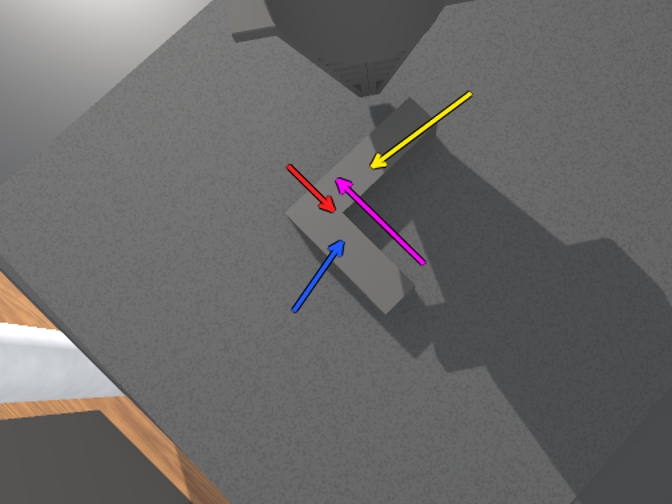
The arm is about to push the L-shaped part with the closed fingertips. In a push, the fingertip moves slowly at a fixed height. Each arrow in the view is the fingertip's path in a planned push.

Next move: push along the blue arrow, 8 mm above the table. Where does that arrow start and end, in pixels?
From (294, 310) to (341, 242)

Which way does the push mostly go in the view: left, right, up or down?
up

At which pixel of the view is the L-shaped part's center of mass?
(363, 206)

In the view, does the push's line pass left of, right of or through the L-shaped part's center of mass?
Through it

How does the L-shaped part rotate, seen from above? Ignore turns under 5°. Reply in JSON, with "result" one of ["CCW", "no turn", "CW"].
{"result": "no turn"}
